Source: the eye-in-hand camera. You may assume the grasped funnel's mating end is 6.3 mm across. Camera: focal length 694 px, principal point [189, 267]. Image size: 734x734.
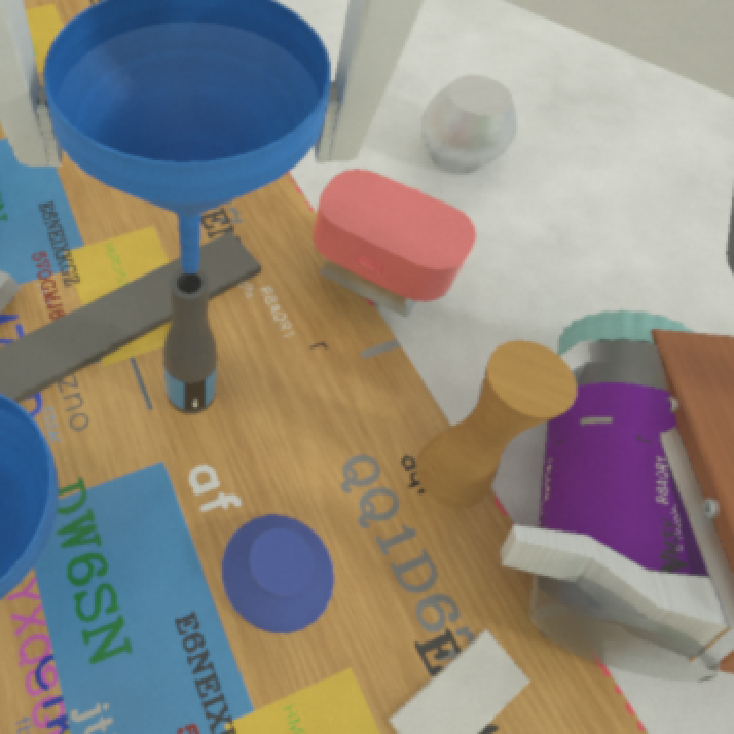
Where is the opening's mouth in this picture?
[189, 282]
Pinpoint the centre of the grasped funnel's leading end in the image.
[189, 266]
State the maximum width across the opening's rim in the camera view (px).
26 px
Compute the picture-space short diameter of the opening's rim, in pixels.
21 px
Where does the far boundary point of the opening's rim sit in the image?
[189, 272]
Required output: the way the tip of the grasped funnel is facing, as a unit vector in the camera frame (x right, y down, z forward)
[0.01, 0.59, 0.81]
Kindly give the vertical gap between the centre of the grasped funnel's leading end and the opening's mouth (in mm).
10.2 mm
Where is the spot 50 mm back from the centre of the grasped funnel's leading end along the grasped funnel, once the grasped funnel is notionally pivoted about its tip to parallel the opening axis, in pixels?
[188, 136]
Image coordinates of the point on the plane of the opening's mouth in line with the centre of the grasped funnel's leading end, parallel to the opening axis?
[190, 286]
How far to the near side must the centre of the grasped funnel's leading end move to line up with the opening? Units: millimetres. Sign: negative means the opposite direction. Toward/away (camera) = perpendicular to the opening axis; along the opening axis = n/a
-1.4
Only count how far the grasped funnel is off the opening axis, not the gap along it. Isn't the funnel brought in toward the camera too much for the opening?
Yes
